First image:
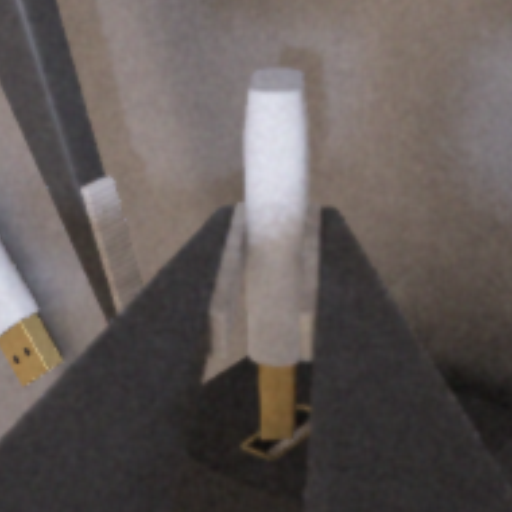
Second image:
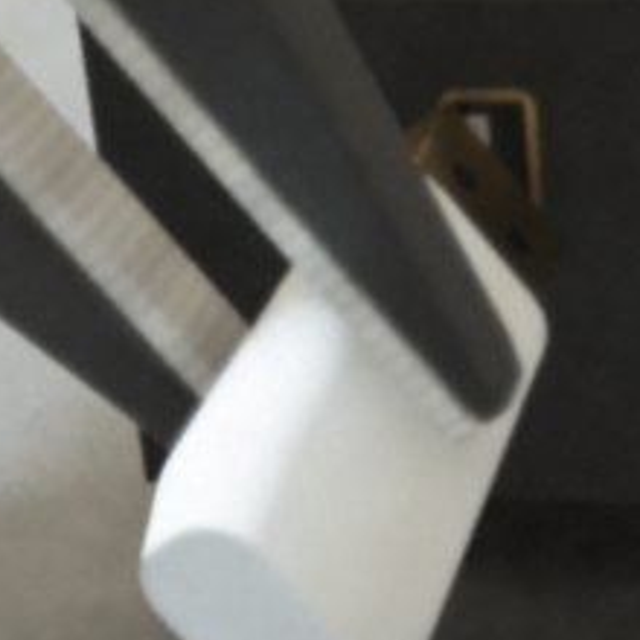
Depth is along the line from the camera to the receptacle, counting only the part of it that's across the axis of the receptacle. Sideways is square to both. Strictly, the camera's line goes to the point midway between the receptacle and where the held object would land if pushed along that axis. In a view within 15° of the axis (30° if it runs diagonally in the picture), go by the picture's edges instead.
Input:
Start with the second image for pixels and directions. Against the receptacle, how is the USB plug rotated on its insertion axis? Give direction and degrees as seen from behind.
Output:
Anticlockwise 35.4°
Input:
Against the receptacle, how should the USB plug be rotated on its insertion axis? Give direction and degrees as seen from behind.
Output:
Clockwise 35.4°
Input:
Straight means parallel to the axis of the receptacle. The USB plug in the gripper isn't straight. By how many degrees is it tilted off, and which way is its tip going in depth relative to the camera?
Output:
2.0°, tip toward the camera
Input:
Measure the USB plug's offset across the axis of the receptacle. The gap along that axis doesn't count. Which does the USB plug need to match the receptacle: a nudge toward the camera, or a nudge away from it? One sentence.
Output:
It needs a nudge away from the camera.
